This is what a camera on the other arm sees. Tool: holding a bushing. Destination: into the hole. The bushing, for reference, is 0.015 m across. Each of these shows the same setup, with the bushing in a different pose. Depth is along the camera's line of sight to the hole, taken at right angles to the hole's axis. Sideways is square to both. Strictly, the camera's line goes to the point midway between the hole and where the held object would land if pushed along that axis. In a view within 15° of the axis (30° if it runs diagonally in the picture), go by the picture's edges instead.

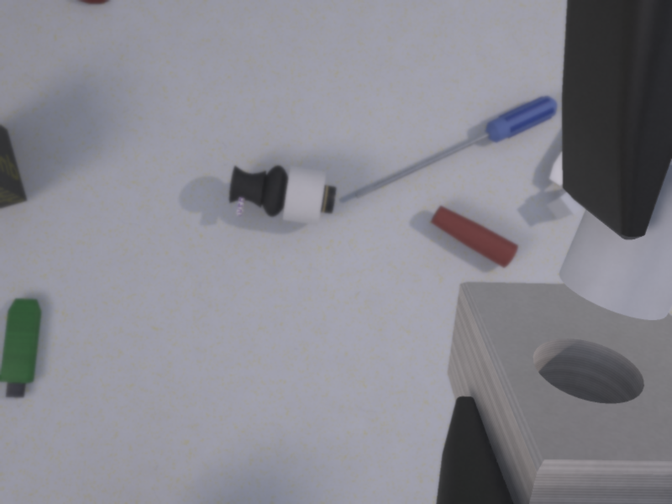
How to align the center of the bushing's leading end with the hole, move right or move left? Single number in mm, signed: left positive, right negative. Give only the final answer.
+0.4
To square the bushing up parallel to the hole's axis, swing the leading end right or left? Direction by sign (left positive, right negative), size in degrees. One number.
-8
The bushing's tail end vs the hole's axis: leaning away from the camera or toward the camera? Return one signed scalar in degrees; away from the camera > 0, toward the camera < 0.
+7
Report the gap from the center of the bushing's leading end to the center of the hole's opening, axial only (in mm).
13.7 mm

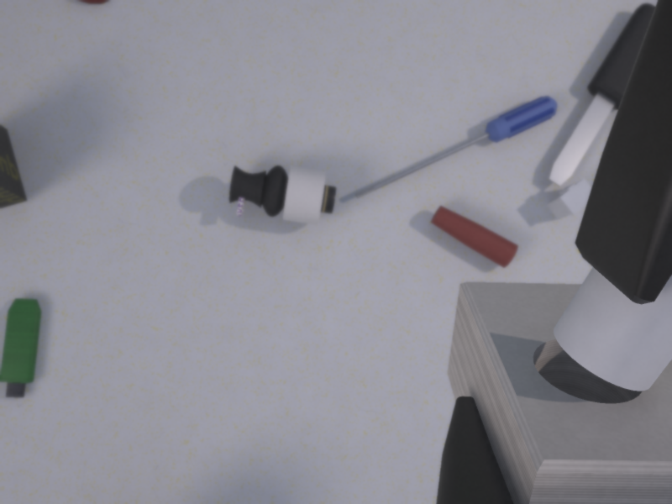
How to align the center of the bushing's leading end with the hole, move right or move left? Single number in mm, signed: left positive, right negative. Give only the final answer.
+1.4
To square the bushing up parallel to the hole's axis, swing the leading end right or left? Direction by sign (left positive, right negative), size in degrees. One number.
-16
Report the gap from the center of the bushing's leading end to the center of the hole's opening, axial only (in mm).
4.0 mm

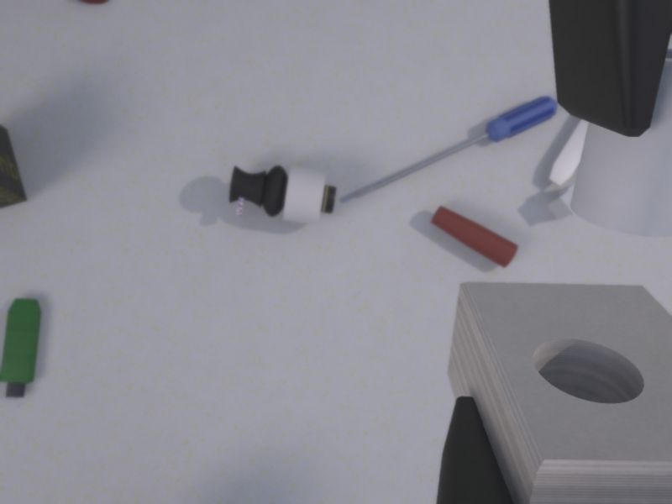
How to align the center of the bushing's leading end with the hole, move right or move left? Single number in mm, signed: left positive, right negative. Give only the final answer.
0.0
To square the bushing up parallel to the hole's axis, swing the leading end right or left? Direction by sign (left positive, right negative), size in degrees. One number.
0
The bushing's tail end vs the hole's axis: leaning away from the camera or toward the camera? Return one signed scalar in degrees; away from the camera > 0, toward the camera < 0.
0
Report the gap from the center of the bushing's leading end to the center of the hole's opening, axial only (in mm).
25.6 mm

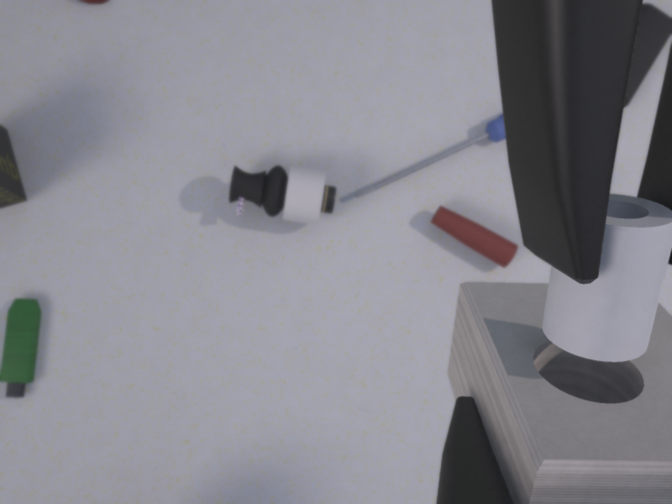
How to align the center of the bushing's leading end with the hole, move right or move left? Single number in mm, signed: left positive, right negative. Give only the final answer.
-0.4
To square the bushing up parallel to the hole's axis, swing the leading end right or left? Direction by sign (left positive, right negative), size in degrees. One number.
+3
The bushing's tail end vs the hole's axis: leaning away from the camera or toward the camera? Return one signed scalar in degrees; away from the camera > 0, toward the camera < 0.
+1
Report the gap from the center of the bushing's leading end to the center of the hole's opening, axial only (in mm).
4.7 mm

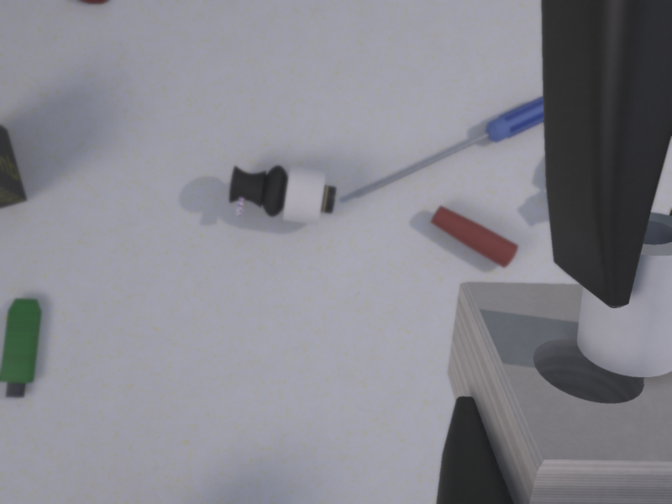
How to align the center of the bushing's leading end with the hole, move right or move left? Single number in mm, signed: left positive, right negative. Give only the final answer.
+4.5
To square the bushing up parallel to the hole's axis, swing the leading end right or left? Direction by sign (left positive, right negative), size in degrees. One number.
+5
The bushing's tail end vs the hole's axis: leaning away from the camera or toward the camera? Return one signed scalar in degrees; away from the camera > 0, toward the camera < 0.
-6
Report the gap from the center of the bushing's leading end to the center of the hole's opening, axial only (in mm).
1.3 mm

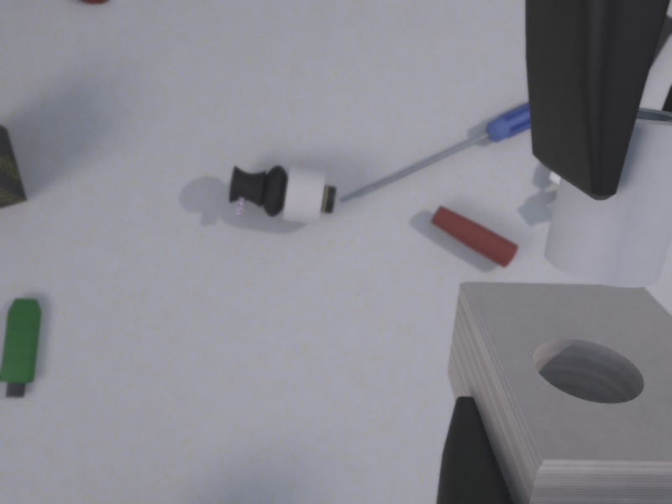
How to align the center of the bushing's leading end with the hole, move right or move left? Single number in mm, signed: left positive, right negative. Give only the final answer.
-1.9
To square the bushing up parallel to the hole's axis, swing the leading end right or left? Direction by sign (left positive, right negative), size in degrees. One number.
0
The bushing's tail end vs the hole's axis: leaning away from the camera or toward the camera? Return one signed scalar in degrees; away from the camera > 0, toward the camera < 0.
+3
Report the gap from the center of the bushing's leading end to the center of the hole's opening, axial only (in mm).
18.4 mm

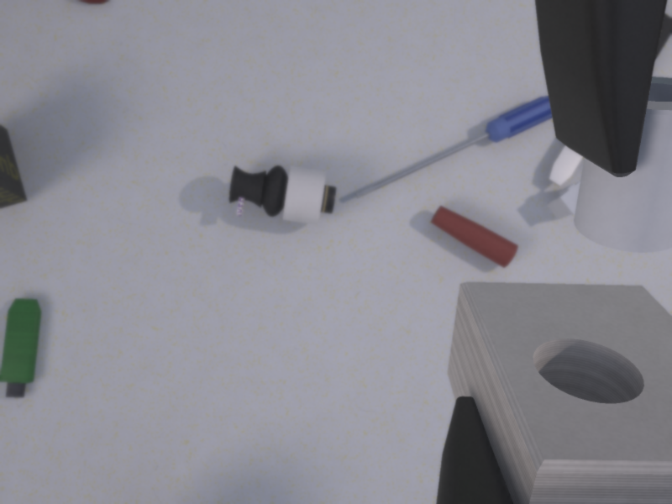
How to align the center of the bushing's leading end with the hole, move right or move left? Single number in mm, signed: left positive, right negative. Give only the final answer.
+0.1
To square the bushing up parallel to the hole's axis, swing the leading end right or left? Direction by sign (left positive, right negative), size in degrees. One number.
+2
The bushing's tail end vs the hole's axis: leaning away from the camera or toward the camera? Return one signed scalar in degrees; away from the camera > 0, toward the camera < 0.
-8
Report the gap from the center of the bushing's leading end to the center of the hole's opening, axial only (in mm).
20.4 mm

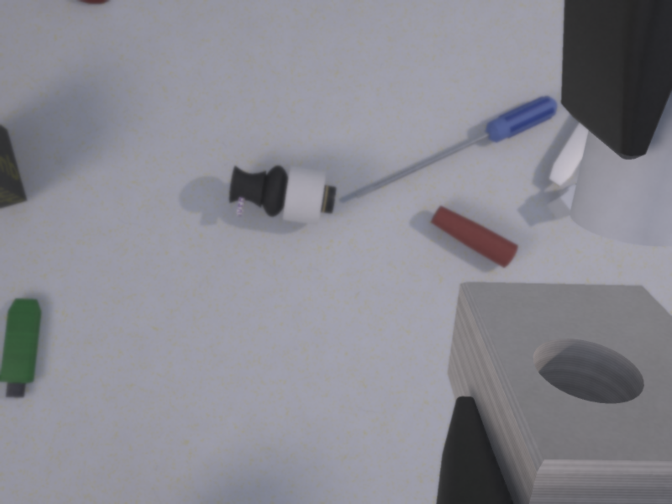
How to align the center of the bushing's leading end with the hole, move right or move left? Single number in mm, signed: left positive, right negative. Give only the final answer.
+0.2
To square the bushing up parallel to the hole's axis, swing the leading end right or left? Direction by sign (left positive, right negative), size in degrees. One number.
0
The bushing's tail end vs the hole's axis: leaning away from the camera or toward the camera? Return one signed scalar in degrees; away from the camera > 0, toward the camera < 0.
0
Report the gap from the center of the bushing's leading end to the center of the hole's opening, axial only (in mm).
24.4 mm
